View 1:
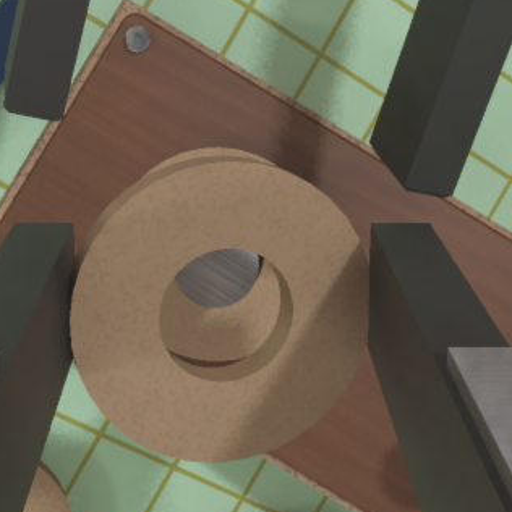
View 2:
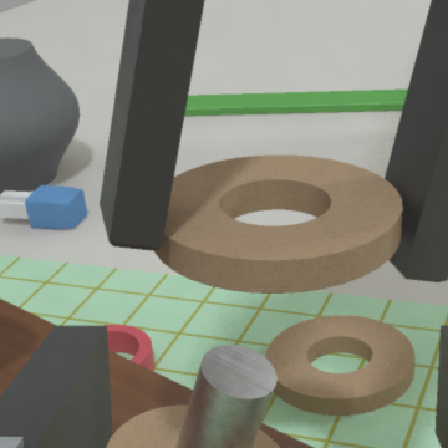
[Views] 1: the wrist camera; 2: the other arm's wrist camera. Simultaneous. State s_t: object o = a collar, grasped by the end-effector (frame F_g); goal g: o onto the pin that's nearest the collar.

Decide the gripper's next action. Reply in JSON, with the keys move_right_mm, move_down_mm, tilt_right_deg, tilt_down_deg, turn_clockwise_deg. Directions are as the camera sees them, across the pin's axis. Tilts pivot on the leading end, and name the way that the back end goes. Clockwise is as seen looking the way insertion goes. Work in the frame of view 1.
{"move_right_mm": -0.4, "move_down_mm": -4.0, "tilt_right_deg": -14, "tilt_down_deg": -10, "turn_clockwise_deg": 0}
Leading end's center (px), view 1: (216, 304)
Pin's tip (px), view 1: (215, 264)
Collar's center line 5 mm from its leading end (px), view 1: (224, 313)
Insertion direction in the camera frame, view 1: [0.00, -0.01, 1.00]
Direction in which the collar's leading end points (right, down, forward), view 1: [-0.25, -0.19, 0.95]
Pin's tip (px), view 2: (239, 371)
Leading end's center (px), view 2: (275, 232)
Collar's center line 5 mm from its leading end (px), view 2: (275, 208)
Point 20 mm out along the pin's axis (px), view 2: (264, 296)
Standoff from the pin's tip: 32.5 mm
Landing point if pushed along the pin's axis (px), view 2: (234, 357)
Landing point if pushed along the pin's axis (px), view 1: (217, 286)
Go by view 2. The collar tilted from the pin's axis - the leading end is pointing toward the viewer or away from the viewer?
Toward
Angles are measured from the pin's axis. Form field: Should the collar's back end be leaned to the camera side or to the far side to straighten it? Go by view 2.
The back end should be leaned 5° to the camera side.
